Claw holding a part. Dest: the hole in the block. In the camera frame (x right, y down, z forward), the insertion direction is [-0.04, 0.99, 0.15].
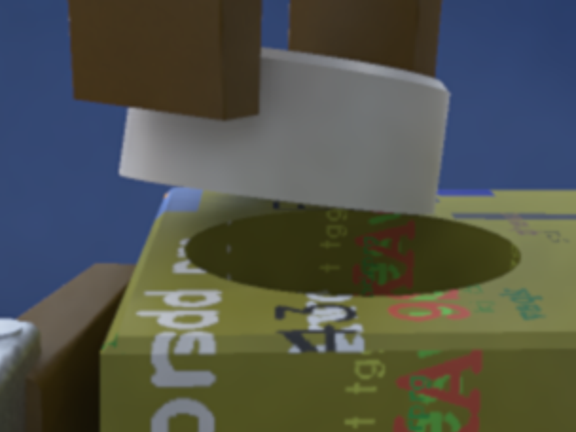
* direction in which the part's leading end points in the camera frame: [-0.13, 0.99, -0.04]
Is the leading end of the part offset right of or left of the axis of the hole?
left
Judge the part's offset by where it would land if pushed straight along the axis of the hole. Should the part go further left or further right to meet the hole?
right
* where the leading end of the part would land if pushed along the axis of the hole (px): (278, 225)
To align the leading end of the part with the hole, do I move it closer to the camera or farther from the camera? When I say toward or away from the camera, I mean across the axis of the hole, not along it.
closer
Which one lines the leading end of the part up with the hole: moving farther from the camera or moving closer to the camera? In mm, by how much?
closer, 10 mm
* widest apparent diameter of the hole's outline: 336 px
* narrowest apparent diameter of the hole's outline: 87 px
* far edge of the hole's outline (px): (350, 209)
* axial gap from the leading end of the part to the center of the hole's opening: 4 mm
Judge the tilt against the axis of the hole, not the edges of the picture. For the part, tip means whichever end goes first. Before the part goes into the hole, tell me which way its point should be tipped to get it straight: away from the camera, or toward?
Away
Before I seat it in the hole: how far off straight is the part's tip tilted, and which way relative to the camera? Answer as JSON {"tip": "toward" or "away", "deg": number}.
{"tip": "toward", "deg": 10.1}
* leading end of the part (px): (279, 193)
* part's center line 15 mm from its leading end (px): (295, 75)
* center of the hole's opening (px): (354, 247)
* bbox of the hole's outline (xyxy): [184, 209, 520, 296]
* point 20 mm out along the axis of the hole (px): (359, 80)
